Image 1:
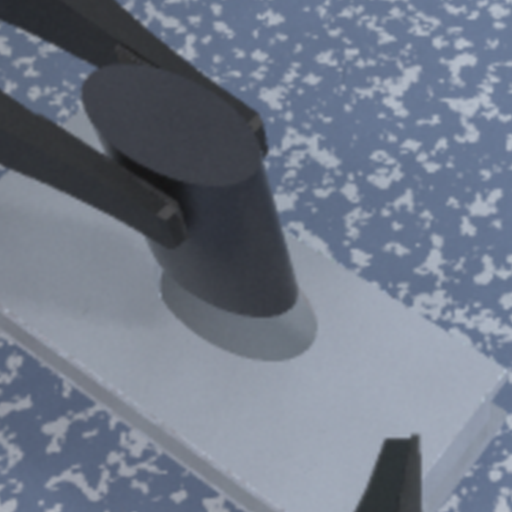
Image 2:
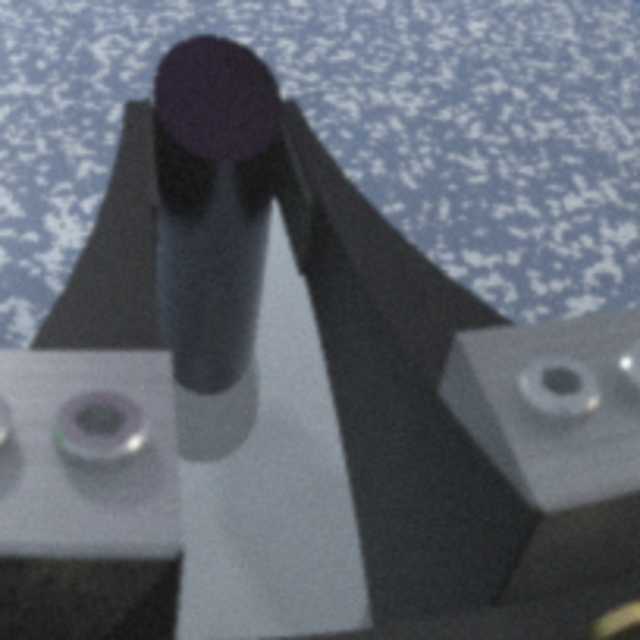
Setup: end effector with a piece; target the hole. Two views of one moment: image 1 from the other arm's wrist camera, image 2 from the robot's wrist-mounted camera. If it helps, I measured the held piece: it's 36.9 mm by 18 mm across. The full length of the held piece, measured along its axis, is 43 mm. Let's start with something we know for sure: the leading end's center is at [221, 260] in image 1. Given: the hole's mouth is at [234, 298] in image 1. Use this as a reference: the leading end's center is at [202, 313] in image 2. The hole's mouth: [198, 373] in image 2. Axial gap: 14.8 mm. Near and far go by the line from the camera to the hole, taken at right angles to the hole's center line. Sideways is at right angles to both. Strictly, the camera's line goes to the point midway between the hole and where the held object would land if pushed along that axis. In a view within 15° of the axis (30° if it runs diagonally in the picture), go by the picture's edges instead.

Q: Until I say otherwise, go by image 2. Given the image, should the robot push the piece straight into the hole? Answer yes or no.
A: Yes. It's lined up and straight, so push it straight in.
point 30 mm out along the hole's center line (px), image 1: [204, 217]
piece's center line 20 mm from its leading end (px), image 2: [209, 220]
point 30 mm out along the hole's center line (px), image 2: [207, 245]
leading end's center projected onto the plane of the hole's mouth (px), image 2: [198, 372]
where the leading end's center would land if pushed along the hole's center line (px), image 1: [235, 298]
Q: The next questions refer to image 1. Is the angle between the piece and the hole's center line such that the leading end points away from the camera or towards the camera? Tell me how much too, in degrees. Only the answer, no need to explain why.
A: 0.0°
